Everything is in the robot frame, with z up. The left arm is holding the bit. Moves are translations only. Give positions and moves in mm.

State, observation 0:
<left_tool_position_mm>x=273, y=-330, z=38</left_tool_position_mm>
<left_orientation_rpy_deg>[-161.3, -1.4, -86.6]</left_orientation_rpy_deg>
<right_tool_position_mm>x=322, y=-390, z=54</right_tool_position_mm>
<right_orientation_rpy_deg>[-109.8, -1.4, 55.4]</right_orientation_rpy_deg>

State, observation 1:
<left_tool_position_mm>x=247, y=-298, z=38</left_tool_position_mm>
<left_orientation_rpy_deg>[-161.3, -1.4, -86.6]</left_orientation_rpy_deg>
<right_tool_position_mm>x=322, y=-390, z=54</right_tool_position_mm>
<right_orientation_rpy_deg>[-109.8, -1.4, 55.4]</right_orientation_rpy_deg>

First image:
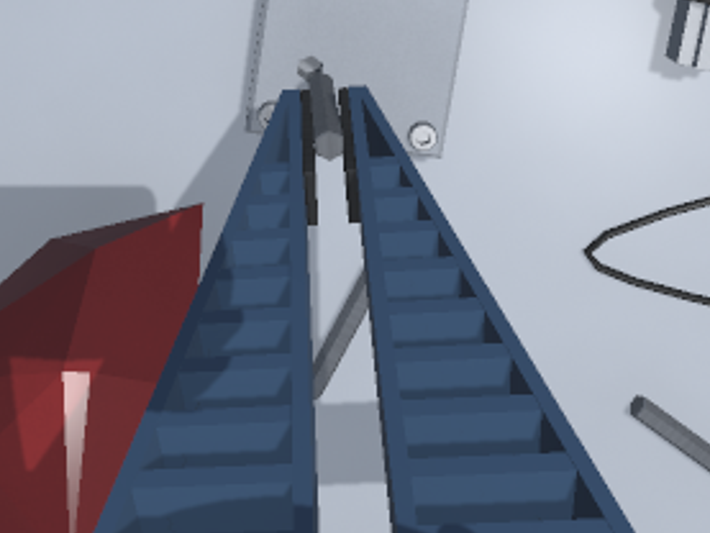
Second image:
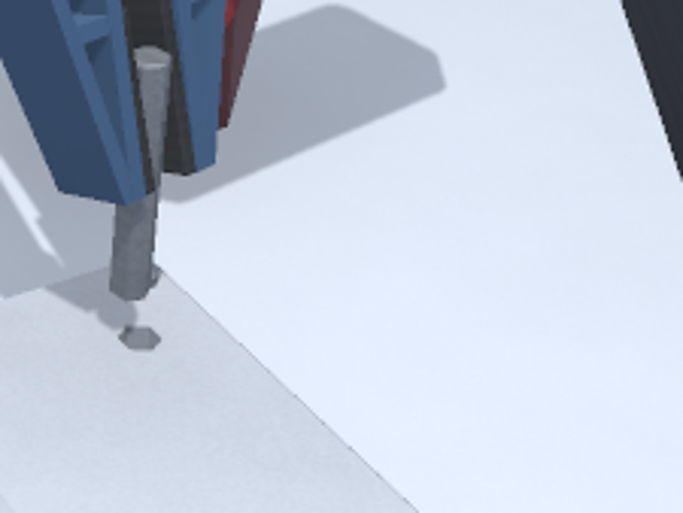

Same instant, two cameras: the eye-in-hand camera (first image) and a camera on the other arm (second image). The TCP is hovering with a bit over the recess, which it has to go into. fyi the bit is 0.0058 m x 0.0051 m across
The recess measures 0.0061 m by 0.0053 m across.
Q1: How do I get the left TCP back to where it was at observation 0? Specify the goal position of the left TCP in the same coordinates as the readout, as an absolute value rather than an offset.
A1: x=273, y=-330, z=38
